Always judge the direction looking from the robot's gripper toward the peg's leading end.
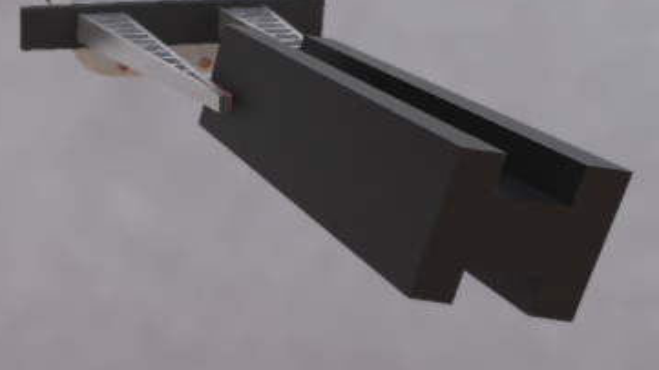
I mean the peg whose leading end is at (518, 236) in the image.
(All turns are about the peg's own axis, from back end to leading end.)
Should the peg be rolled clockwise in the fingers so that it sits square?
Yes
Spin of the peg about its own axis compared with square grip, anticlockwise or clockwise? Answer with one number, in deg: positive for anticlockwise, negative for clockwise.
11.3
